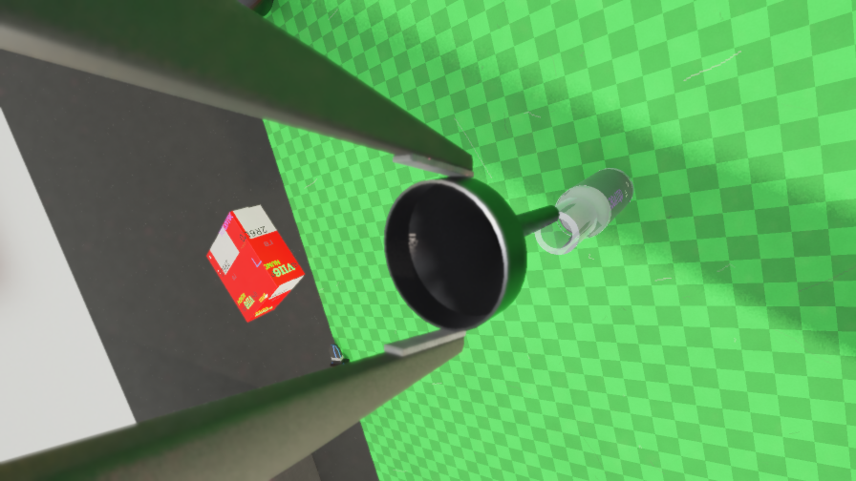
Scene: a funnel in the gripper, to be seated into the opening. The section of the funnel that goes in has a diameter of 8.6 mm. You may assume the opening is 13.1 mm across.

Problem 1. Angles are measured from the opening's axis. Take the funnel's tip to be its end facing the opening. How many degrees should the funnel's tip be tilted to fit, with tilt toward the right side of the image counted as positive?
-4.4°

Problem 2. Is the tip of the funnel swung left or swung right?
It's swung right.

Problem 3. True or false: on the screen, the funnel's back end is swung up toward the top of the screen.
True

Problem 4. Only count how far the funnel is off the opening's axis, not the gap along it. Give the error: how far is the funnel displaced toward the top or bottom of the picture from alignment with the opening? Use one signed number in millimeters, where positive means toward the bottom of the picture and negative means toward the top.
-10 mm
